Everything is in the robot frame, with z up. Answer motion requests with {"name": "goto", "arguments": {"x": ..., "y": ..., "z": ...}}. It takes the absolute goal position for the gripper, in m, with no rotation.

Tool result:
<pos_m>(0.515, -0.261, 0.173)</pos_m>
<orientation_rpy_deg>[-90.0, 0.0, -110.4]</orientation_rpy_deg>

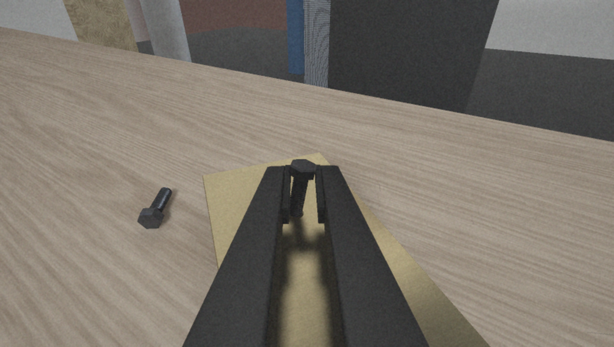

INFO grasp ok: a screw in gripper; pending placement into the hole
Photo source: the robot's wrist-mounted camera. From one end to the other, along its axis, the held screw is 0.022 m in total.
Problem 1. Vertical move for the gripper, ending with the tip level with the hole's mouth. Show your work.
Now at (0.515, -0.261, 0.173)
Move by (0.000, 0.000, -0.001)
x: 0.515 + 0.000 = 0.515
y: -0.261 + 0.000 = -0.261
z: 0.173 - 0.001 = 0.172
Answer: {"name": "goto", "arguments": {"x": 0.515, "y": -0.261, "z": 0.172}}

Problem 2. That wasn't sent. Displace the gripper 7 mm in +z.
{"name": "goto", "arguments": {"x": 0.515, "y": -0.261, "z": 0.180}}

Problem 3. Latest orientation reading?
[-90.0, 0.0, -110.4]
